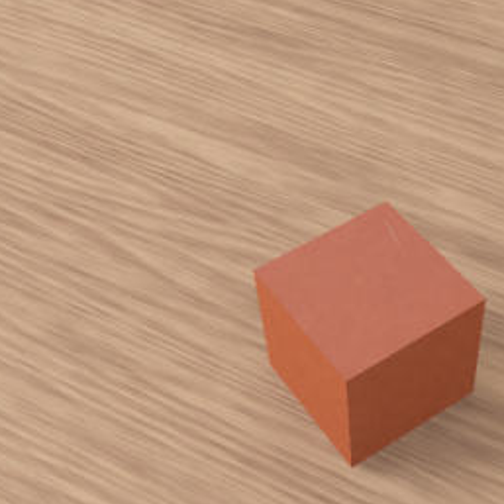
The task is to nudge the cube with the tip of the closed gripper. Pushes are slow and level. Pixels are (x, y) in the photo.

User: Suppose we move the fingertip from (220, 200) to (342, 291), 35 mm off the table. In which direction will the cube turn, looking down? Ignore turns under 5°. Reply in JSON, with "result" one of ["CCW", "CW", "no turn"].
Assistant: {"result": "no turn"}
